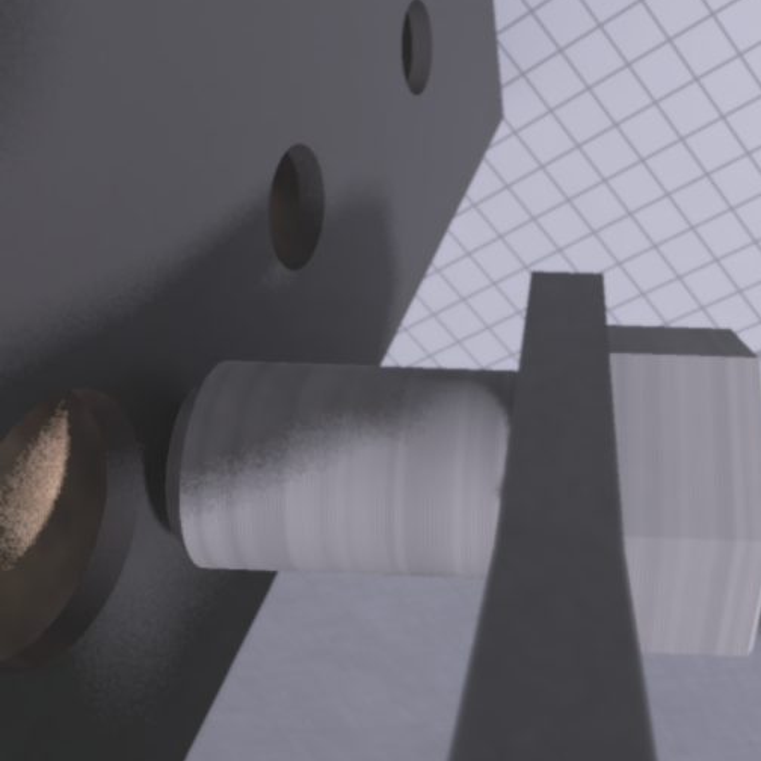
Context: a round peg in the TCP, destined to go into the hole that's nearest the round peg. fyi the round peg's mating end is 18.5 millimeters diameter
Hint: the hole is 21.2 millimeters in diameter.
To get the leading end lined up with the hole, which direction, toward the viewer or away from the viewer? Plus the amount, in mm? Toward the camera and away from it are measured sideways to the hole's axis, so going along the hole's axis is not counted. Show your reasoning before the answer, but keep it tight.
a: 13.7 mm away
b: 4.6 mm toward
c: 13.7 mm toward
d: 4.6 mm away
Leading end at (197, 461), hole at (60, 525)
Gap along the axis ≈ 2.7 mm
Pushed straight in, it lands at (170, 458)
Its miss has a component of 91.2 px away from the viewer
Scale that way ≈ 6.64 px/mm
Offset = 91.2 / 6.64 = 13.7 mm
=> c
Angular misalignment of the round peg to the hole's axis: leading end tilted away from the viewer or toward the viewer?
toward
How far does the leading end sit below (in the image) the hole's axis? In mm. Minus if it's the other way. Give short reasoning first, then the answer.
Leading end at (197, 461), hole at (60, 525)
Gap along the axis ≈ 2.7 mm
Pushed straight in, it lands at (170, 458)
Its miss has a component of 80.2 px toward the top of the picture
Scale that way ≈ 12.38 px/mm
Offset = 80.2 / 12.38 = 6.5 mm
=> -6.5
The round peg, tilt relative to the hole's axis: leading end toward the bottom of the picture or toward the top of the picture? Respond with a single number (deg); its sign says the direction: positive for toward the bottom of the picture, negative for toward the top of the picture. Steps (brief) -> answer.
Leading end at (197, 461)
50 mm back along its center line: (741, 480)
If it were straight, that would be at (749, 524)
The difference has a component of 47.6 px toward the top of the picture
At about 11.9 px/mm, that's 47.6 / 11.9 = 4.0 mm
Its tail end leans asin(4.0 / 50) = 5° that way, so its leading end points toward the bottom of the picture
=> 5
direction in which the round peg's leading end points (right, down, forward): [-1.00, -0.03, 0.03]
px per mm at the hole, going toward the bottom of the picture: 13.8
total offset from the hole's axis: 15.2 mm
